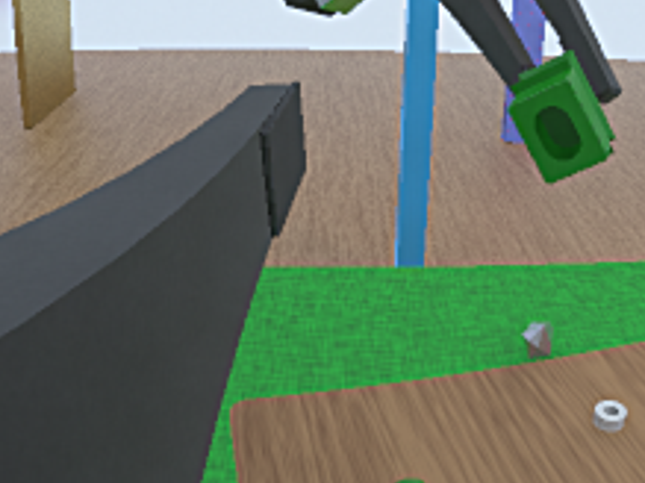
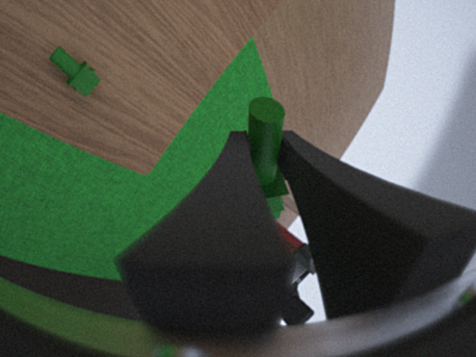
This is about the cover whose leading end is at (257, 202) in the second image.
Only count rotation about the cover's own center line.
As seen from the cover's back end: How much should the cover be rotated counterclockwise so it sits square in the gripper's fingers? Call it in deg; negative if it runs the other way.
-9
